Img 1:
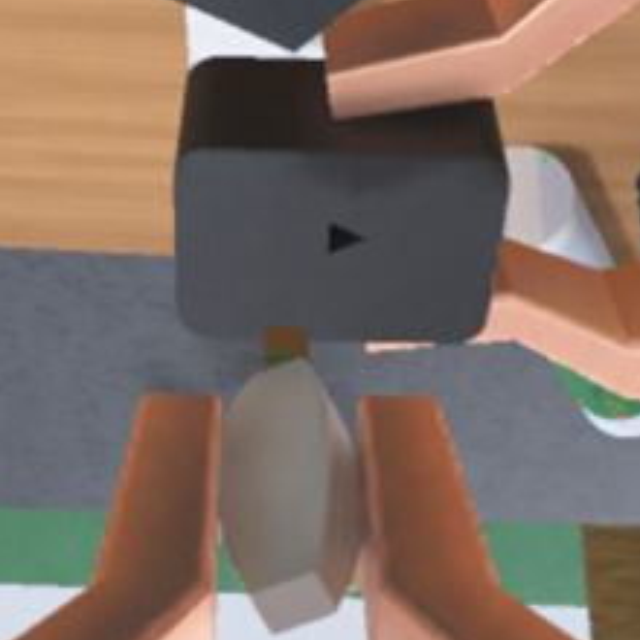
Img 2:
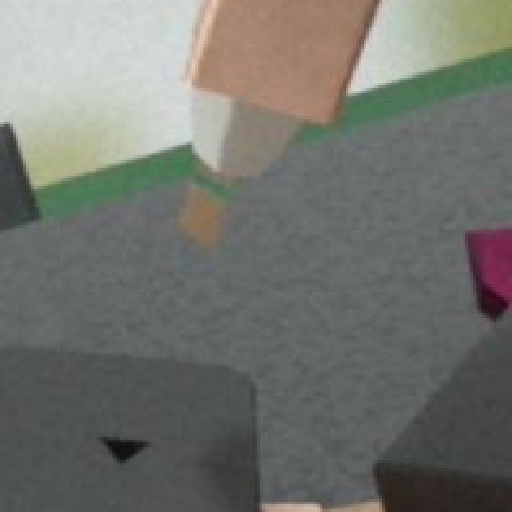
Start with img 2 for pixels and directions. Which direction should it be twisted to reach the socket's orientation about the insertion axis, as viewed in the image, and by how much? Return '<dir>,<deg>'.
clockwise,25
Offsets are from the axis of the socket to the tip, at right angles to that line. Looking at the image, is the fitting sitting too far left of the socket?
No
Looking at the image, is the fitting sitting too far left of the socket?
No
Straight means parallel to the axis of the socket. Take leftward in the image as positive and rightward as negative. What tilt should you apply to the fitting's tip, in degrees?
-13°
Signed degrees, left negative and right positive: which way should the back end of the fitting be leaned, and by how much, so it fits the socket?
-13°
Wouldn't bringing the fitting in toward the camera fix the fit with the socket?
Yes
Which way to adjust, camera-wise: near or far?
Near.
